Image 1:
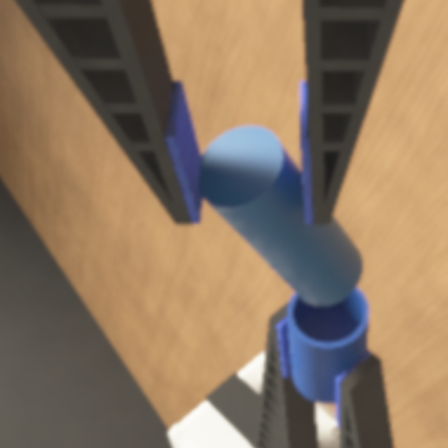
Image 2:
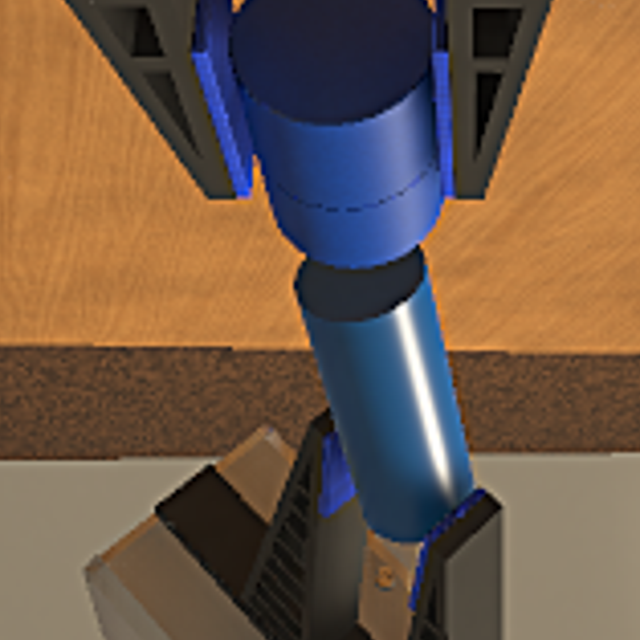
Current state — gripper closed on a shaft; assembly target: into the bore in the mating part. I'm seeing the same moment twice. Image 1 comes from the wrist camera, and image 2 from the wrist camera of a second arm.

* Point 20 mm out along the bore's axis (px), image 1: (327, 270)
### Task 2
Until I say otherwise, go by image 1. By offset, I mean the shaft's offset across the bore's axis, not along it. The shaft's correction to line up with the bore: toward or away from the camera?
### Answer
Away
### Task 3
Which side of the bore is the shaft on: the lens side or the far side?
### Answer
the lens side
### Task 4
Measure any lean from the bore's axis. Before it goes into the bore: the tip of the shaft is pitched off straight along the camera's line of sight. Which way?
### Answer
Away from the lens
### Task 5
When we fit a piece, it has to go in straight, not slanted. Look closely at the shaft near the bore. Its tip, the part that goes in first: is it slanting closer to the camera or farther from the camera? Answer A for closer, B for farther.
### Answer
B
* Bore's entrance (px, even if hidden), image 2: (357, 189)
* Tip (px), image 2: (360, 273)
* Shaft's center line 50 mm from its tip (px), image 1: (242, 170)
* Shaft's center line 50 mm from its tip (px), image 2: (415, 487)
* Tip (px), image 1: (327, 270)
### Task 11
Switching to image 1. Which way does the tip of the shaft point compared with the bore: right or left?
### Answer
Right
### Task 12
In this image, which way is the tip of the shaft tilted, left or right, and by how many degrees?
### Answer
Right, 20 degrees
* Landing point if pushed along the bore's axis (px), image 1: (328, 317)
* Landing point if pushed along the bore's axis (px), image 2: (346, 198)
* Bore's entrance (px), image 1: (328, 311)
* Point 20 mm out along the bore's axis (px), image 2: (368, 256)
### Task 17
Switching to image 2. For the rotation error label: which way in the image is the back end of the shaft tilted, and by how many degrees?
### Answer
Right, 3°
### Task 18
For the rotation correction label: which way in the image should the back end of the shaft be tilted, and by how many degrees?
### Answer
Left, 3°
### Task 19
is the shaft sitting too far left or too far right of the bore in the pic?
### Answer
too far left
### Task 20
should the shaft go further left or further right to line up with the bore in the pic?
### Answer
further right
